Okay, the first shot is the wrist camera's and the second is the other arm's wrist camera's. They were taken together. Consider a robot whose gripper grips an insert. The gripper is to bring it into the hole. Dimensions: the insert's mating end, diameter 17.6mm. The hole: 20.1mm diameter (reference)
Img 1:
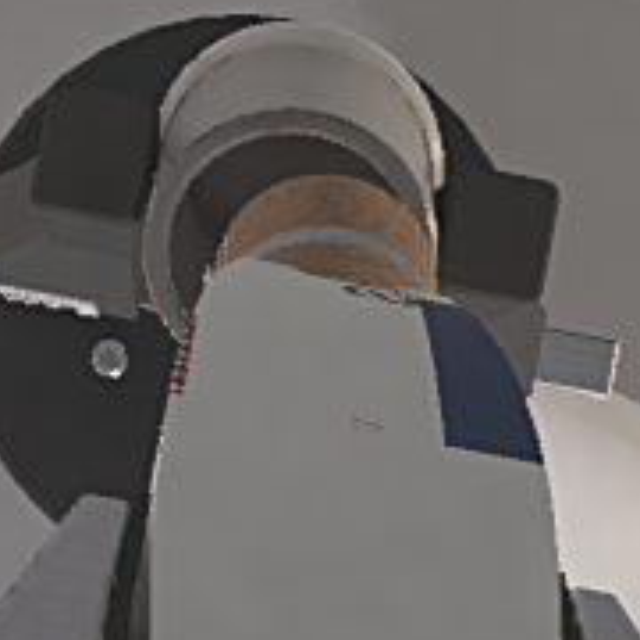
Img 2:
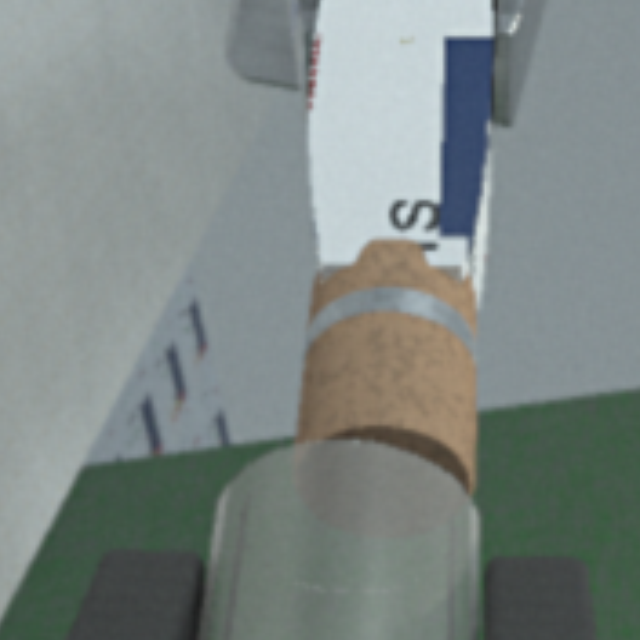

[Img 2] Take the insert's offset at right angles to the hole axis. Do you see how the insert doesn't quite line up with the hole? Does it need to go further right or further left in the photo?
It needs to go further left.
